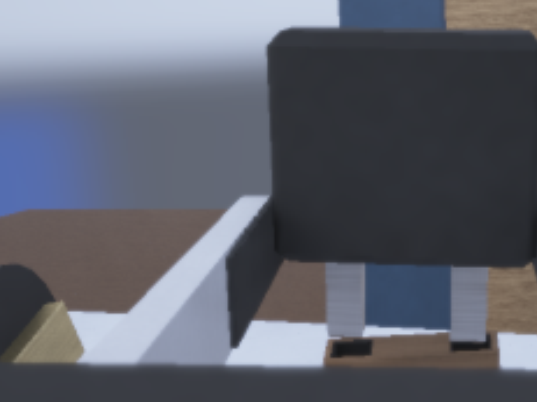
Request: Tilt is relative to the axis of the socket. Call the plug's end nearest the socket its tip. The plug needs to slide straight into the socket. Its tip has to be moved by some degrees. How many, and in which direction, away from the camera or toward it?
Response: 8 degrees, away from the camera.
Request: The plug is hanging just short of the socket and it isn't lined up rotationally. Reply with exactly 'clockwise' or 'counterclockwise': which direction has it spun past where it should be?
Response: clockwise
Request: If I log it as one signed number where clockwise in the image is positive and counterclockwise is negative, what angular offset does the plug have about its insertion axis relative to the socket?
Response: 3°
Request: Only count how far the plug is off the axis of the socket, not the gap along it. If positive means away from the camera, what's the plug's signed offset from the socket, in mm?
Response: -2.3 mm
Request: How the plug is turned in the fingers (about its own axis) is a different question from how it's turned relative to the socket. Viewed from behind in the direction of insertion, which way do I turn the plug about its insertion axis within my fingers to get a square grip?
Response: Anticlockwise
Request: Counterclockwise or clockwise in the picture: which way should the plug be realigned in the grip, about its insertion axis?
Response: counterclockwise
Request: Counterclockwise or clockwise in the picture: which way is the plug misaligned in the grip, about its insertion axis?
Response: clockwise
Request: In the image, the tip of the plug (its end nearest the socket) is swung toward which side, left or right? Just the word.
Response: left
